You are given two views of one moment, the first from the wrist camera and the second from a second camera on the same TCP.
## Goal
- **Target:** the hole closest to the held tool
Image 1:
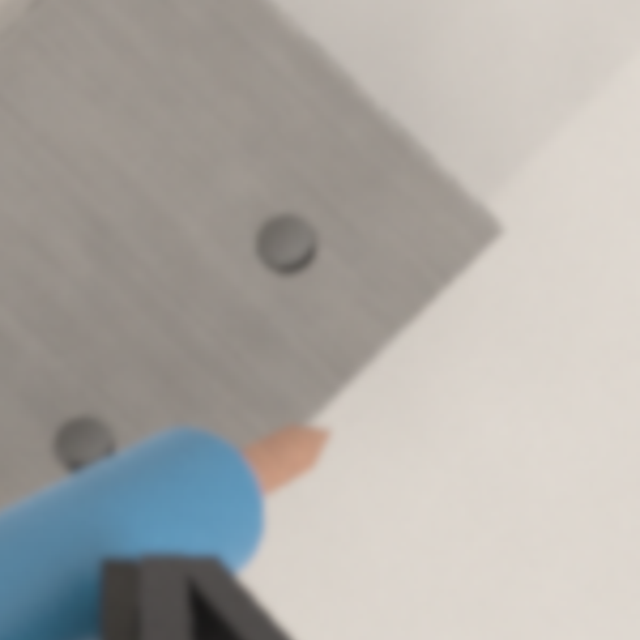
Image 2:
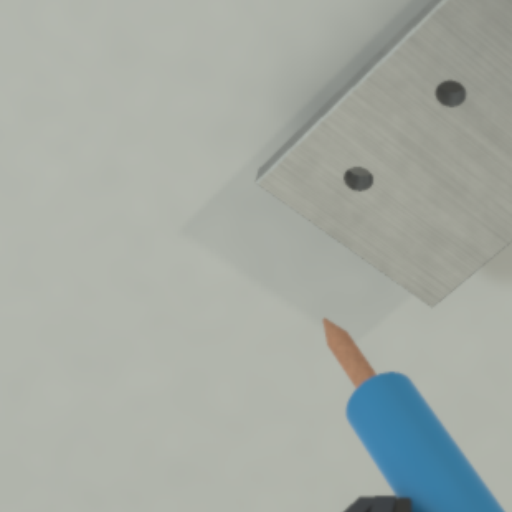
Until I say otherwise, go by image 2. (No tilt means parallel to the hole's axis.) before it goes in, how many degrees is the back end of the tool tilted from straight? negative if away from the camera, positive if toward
+8°
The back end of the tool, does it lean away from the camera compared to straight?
No
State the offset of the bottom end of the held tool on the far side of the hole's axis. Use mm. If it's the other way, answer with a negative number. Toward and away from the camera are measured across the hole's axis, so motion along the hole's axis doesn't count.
-4
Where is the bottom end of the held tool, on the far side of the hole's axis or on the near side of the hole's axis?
near side
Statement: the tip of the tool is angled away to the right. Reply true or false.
false
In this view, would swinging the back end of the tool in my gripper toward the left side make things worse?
No
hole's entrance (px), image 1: (286, 244)
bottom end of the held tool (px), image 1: (327, 432)
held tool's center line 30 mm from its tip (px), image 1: (86, 564)
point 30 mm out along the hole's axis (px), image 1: (316, 338)
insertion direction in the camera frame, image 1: [0.00, -0.15, 0.99]
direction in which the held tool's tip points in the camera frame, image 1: [0.49, -0.14, 0.86]
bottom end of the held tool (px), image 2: (324, 319)
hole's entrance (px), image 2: (358, 179)
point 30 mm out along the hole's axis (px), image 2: (335, 306)
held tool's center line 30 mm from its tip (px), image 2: (424, 466)
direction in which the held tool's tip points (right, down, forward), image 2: [-0.49, -0.54, 0.68]
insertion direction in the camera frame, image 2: [0.00, -0.63, 0.78]
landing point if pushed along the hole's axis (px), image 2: (354, 156)
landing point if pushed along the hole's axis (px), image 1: (288, 300)
